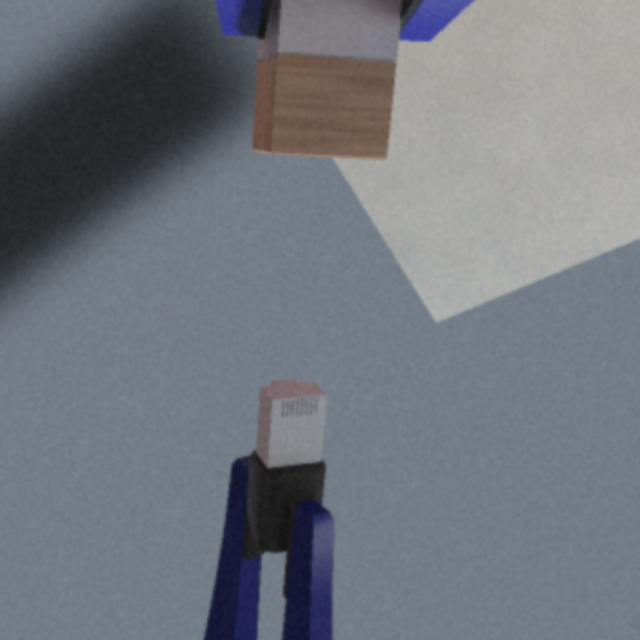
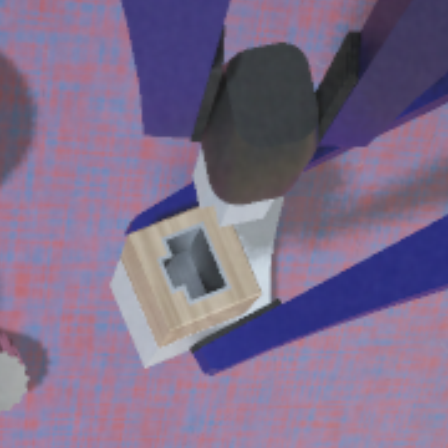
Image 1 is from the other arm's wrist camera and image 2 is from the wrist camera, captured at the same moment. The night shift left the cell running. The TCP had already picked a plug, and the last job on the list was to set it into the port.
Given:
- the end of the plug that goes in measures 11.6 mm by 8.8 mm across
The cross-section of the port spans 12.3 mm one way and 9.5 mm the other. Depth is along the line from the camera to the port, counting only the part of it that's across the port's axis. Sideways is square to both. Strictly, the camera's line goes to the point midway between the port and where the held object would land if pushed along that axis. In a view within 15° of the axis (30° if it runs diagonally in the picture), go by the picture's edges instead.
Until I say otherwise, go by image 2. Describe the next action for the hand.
Swing the plug's rear end 2° right and 5° away from the camera, pivoting on its tip. Roll it 11° counterclockwise, as seen from its rear end. Move the plug 1.5 mm right and 2.4 mm away from the camera. Then guide it straight in.
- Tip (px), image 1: (293, 389)
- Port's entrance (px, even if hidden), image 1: (315, 155)
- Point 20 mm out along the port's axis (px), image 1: (306, 265)
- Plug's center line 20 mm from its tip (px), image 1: (286, 479)
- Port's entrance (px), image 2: (196, 263)
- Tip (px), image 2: (232, 184)
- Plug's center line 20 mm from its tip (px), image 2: (253, 136)
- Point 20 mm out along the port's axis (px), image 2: (216, 230)
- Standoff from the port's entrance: 45.3 mm
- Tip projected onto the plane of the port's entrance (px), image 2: (183, 269)
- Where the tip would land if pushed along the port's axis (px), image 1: (312, 155)
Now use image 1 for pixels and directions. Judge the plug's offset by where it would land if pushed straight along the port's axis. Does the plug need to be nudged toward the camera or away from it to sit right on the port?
Toward it
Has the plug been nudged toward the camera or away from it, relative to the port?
Away from it
